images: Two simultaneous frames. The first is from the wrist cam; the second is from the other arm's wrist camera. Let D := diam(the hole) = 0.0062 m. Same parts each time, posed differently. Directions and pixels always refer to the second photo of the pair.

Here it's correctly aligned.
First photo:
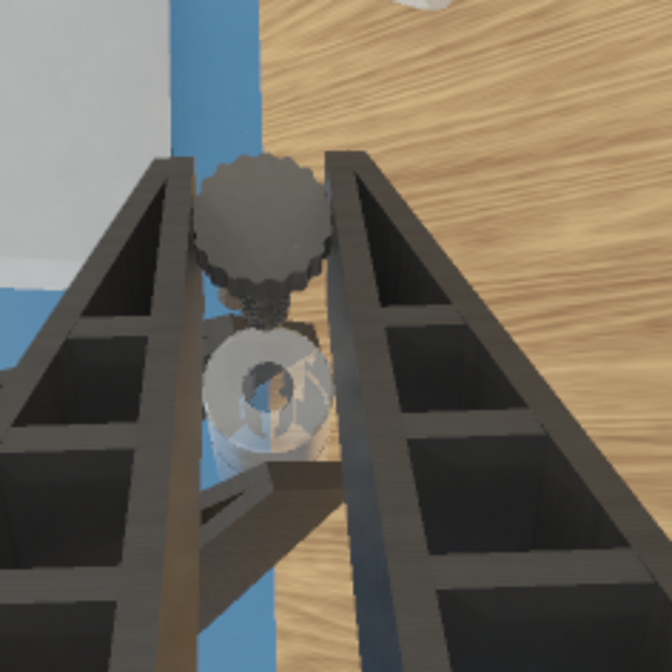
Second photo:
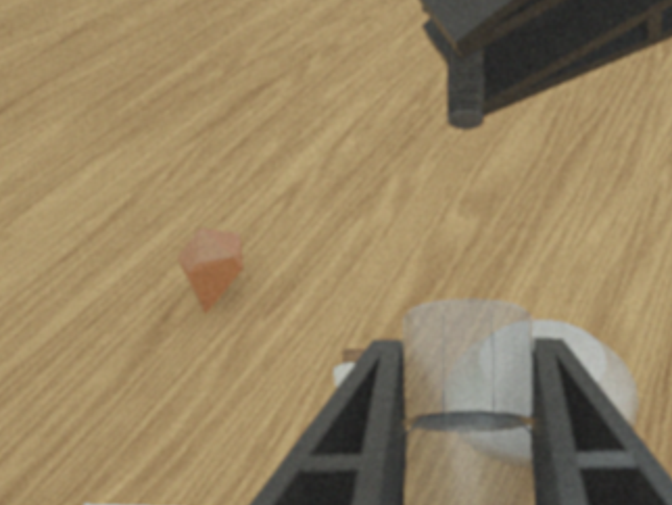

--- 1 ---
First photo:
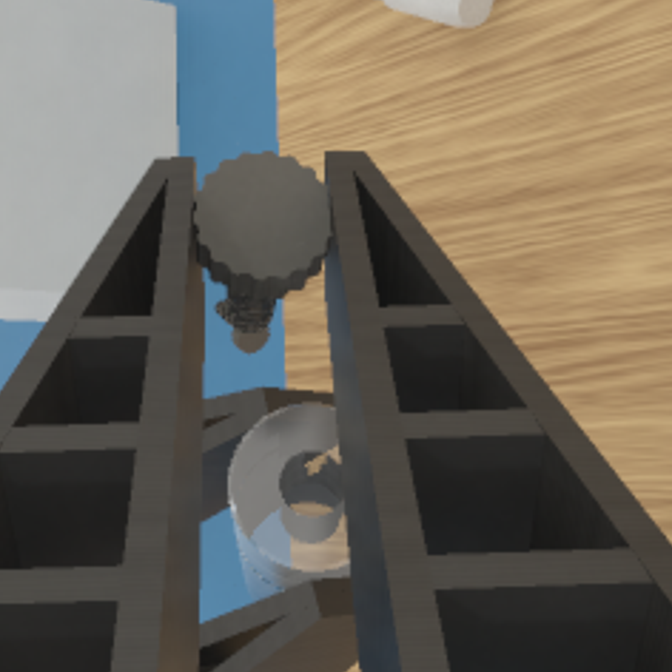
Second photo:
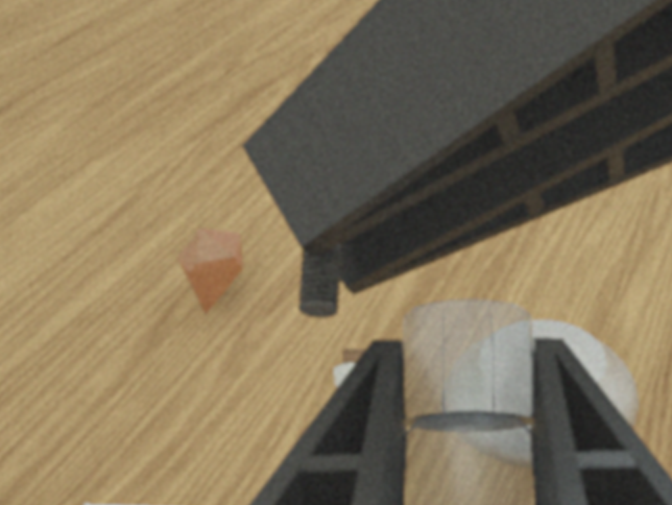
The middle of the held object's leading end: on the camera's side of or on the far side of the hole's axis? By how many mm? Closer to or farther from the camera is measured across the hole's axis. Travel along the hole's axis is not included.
0.2 mm to the camera's side
